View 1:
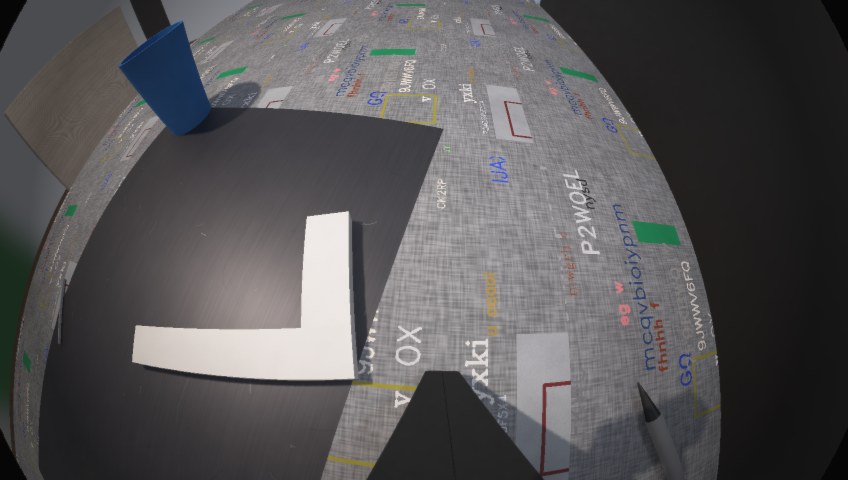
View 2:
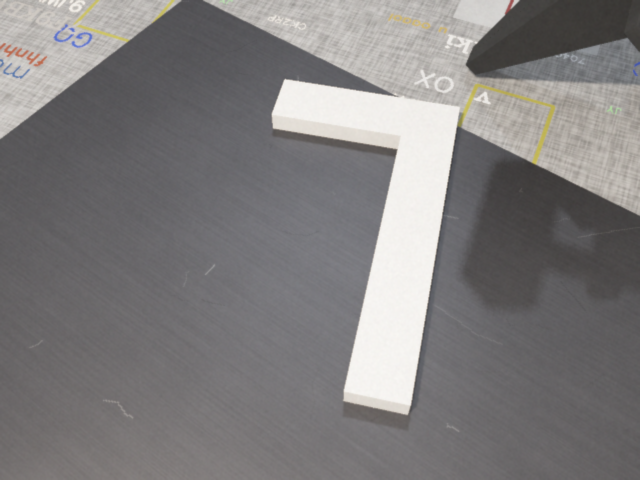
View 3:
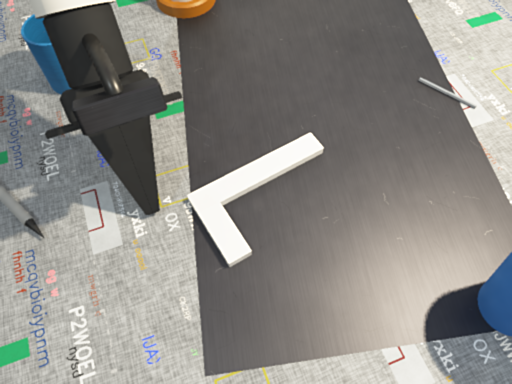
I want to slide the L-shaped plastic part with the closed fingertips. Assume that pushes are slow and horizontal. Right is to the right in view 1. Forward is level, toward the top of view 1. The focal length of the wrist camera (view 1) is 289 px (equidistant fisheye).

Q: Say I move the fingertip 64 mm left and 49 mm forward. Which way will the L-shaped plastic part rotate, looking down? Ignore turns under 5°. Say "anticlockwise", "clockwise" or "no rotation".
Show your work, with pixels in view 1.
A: The push goes from (441, 376) to (320, 279).
In view 1, it goes mostly left.
The center of mass is at (247, 330).
The push's line passes above the center of mass.
Pushing left, above the center of mass, turns it counterclockwise.
Answer: anticlockwise

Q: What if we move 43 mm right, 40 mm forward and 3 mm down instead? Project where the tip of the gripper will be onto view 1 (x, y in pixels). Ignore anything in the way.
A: (519, 297)
